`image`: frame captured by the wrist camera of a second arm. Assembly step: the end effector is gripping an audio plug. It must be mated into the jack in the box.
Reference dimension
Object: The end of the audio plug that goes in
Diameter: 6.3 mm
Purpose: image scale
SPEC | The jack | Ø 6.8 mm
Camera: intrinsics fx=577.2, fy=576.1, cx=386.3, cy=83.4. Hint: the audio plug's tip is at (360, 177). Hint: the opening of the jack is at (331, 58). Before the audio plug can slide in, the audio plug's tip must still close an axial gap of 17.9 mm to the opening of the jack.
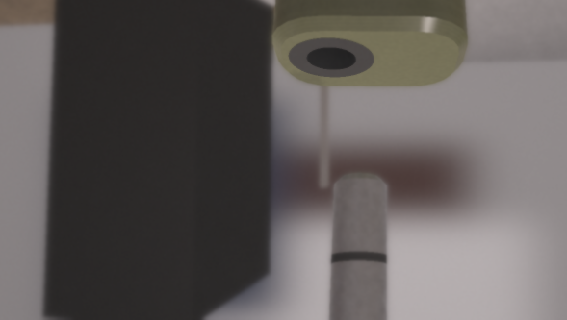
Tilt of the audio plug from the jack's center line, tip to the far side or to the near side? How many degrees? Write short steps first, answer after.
Tip at (360, 177)
10 mm back along its center line: (358, 264)
If it were straight, that would be at (358, 264)
The difference has a component of 0.0 px to the far side
At about 1.23 px/mm, that's 0.0 / 1.23 = 0.0 mm
Its back end leans asin(0.0 / 10) = 0° that way
Final answer: 0°

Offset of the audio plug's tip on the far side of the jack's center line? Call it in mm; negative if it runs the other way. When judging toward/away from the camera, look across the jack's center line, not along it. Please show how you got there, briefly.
Tip at (360, 177), jack at (331, 58)
Gap along the axis ≈ 17.9 mm
Pushed straight in, it lands at (362, 44)
Its miss has a component of 14.9 px to the near side
Scale that way ≈ 3.47 px/mm
Offset = 14.9 / 3.47 = 4.3 mm
Final answer: -4.3
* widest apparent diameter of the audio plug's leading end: 37 px
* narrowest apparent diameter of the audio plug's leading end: 10 px
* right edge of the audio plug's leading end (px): (379, 177)
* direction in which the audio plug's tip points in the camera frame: [0.00, -0.91, 0.42]
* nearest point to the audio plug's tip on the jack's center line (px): (326, 186)
